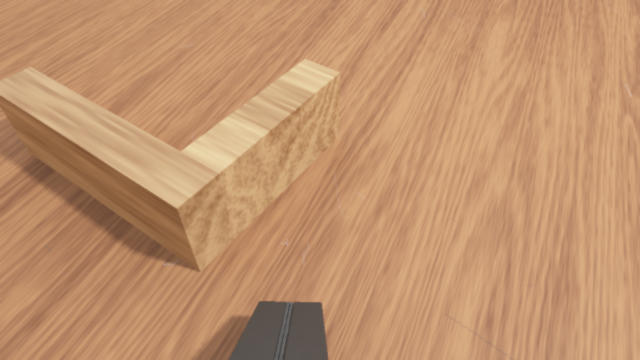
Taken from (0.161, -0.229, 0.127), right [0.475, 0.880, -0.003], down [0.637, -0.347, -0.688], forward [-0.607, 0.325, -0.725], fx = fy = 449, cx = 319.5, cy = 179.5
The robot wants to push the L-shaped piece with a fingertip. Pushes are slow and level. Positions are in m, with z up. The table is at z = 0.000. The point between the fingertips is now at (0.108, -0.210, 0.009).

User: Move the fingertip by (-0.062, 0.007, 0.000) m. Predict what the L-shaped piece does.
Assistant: It slides, and turns counterclockwise by about 10° (seen from above).

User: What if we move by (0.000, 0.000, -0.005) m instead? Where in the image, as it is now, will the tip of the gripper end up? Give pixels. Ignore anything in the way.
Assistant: (291, 335)
